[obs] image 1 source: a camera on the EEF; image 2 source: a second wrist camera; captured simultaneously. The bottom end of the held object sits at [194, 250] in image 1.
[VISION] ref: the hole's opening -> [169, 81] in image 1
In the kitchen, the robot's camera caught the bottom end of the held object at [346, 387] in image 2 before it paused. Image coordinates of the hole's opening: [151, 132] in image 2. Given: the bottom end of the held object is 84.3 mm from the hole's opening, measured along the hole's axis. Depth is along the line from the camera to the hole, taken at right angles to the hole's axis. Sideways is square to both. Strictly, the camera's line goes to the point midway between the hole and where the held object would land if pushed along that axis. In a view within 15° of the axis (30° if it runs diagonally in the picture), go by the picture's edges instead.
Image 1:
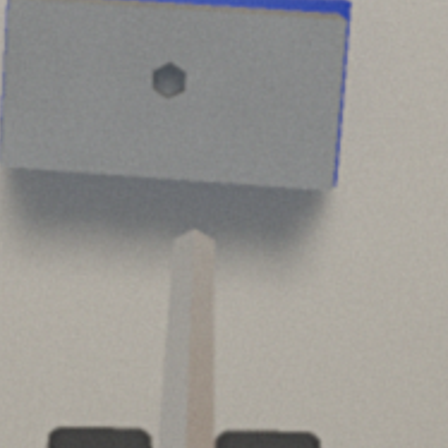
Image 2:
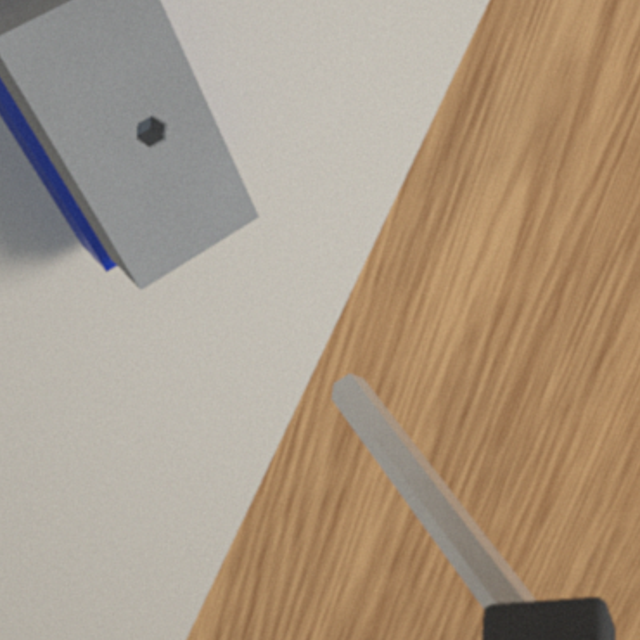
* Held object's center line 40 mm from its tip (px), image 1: [188, 404]
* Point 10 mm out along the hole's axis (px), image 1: [167, 88]
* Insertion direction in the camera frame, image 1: [0.07, -0.12, 0.99]
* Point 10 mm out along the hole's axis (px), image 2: [172, 150]
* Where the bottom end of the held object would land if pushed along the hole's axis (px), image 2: [120, 178]
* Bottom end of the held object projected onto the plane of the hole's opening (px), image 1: [195, 137]
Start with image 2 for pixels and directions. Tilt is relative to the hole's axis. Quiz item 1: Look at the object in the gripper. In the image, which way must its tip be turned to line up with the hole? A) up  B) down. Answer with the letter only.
B
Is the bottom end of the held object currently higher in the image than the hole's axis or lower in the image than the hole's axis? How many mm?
Lower, 11.0 mm
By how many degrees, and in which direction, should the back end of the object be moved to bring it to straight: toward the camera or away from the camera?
3°, away from the camera
